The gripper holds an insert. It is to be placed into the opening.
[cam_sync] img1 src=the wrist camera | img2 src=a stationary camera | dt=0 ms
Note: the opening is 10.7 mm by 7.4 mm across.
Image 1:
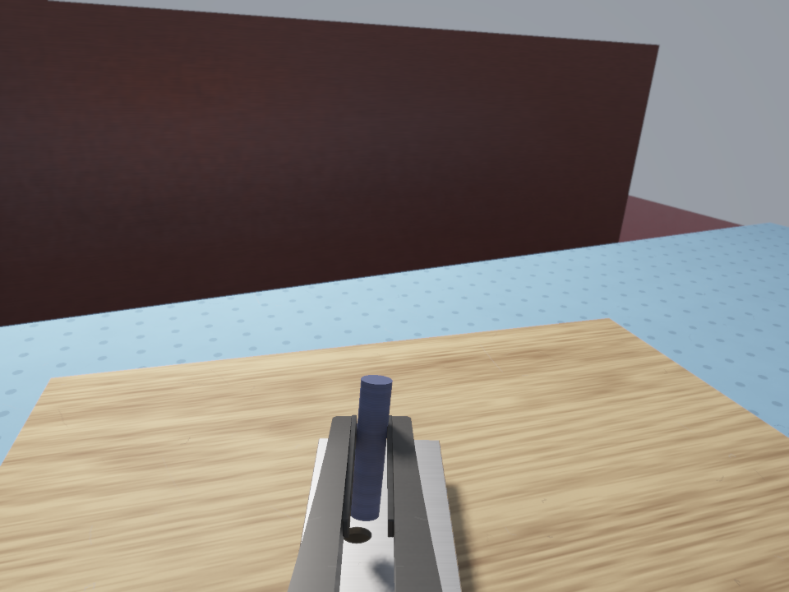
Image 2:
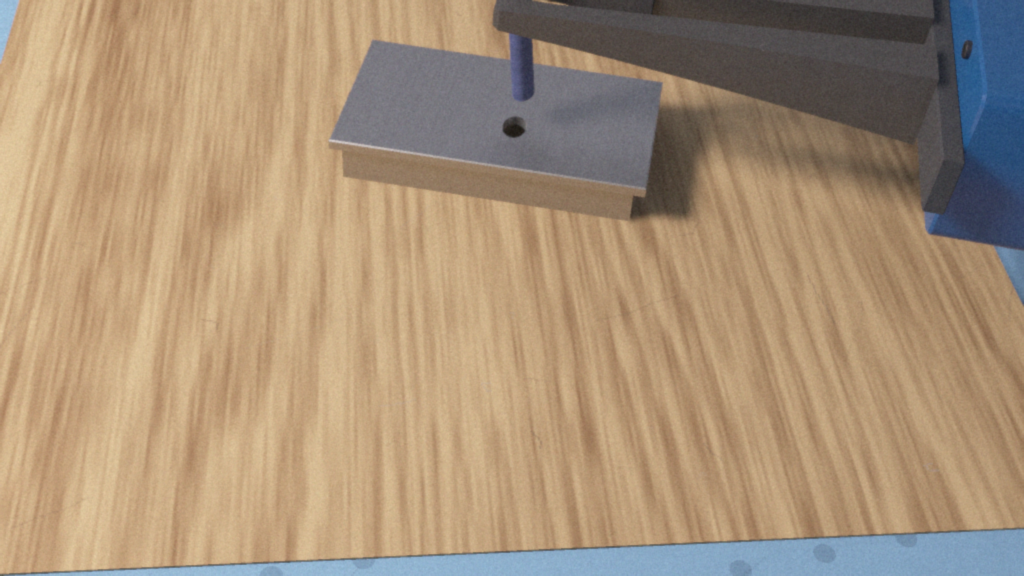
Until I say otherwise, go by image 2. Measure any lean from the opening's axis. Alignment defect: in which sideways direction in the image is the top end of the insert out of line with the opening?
Left
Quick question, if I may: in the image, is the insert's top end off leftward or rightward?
It is off 6° leftward.
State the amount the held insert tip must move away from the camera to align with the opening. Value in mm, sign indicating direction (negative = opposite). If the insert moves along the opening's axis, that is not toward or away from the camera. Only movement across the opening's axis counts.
-2.5
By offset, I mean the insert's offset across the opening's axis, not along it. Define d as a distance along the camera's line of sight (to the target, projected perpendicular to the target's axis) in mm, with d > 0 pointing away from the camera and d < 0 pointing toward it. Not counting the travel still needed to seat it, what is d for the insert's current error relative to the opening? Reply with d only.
2.5
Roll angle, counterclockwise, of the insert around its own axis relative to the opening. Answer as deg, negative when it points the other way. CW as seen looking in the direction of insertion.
0
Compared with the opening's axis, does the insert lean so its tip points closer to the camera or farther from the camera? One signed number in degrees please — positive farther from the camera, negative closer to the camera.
-4
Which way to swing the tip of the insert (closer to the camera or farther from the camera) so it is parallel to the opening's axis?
farther
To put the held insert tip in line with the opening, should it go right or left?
left
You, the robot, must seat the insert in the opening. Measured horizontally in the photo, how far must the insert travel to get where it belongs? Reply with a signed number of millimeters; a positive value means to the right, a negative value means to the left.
-1.9 mm
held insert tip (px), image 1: [364, 514]
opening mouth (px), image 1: [356, 535]
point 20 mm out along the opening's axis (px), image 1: [357, 491]
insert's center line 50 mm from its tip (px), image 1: [376, 381]
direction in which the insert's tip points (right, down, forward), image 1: [-0.09, 0.95, 0.29]
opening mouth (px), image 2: [514, 126]
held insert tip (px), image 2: [523, 92]
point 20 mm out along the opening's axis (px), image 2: [518, 72]
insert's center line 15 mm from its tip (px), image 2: [521, 48]
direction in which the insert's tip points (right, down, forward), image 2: [0.04, 0.76, 0.65]
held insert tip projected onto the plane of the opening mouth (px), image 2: [521, 122]
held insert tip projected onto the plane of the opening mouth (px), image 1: [364, 538]
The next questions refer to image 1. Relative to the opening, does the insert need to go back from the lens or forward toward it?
Back from the lens, 1.6 mm.
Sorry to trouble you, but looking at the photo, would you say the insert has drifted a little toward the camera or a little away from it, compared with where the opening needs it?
toward
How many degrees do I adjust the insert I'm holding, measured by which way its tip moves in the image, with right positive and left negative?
4°
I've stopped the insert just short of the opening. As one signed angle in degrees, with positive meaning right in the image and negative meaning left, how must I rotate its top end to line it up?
-4°
